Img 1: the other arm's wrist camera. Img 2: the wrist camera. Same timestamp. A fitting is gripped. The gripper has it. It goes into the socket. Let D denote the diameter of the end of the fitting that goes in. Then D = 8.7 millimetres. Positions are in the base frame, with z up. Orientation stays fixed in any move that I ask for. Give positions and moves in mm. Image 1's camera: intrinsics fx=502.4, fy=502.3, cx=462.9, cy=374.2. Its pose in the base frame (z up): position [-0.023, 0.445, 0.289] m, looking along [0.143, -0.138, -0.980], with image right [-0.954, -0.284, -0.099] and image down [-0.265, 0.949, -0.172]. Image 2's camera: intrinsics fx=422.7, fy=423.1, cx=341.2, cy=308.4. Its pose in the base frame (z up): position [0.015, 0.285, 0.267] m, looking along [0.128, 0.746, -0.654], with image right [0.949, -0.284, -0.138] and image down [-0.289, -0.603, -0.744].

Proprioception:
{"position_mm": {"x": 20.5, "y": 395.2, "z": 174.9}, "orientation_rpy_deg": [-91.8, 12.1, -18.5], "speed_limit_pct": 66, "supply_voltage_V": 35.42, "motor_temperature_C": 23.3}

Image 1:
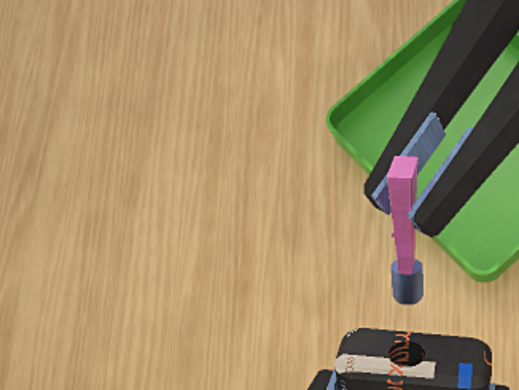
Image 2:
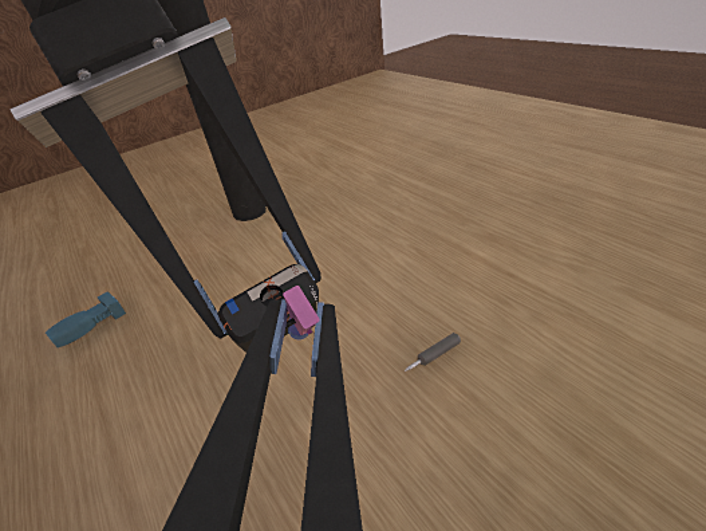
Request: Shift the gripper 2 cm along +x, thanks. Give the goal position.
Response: {"x": 40.5, "y": 395.2, "z": 174.9}
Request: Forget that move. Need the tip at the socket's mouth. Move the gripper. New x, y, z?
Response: {"x": 14.1, "y": 412.0, "z": 181.8}
